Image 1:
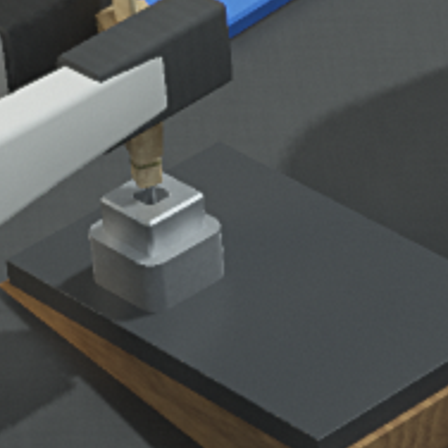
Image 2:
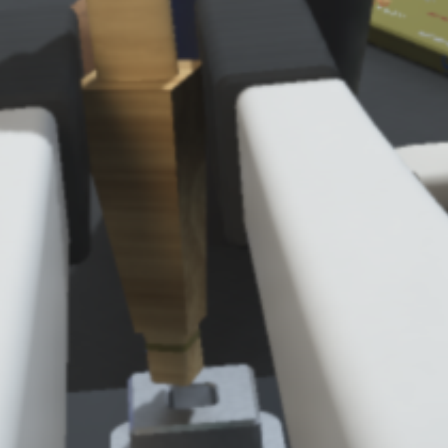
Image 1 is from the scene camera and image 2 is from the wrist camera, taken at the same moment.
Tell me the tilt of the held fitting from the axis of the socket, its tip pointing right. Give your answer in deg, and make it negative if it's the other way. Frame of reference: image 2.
2.1
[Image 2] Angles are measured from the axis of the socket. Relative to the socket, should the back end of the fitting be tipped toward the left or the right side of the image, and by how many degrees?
Toward the right side, 2.1 degrees
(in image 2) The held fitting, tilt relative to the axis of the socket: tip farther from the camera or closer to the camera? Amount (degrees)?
0.0°
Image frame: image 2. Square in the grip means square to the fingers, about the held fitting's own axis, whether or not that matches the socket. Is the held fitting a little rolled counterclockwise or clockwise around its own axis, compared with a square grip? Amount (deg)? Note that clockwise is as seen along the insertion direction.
clockwise, 24.4°
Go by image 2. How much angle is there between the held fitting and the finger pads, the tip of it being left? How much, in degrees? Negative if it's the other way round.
-2.1
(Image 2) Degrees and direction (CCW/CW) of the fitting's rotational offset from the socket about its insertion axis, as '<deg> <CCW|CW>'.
23.5 CW
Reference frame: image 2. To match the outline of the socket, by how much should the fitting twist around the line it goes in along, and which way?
Anticlockwise, 23.5°.
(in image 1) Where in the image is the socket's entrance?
[151, 194]
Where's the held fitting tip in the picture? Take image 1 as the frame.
[147, 180]
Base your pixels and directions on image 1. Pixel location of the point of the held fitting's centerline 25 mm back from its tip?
[128, 23]
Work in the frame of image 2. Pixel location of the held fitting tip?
[177, 375]
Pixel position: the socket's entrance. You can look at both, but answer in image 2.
[192, 395]
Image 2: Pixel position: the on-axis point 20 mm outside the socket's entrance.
[171, 166]
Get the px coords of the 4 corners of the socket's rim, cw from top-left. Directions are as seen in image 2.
[167, 386], [215, 382], [217, 404], [168, 408]
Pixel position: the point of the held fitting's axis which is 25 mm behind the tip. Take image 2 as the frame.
[138, 85]
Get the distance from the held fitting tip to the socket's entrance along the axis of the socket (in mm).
1.7 mm
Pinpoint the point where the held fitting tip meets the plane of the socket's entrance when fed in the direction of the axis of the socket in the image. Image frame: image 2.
[178, 393]
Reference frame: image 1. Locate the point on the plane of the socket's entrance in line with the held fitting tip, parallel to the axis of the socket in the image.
[148, 190]
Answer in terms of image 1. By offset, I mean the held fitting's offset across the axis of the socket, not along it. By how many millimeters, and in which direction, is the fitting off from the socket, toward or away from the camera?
1.1 mm away from the camera
